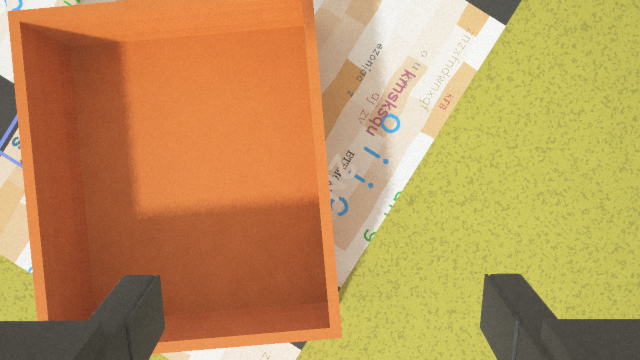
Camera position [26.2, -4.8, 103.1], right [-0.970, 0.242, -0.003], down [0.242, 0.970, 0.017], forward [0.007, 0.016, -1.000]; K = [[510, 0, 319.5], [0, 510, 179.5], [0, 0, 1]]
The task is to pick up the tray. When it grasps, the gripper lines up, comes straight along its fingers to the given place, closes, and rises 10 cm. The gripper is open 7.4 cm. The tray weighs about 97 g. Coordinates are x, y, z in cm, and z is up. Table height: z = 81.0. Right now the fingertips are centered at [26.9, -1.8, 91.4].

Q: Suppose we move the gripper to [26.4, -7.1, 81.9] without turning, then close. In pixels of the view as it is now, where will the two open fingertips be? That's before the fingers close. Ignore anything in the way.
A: [213, 118] and [391, 117]

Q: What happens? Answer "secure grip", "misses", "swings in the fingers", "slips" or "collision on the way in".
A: secure grip
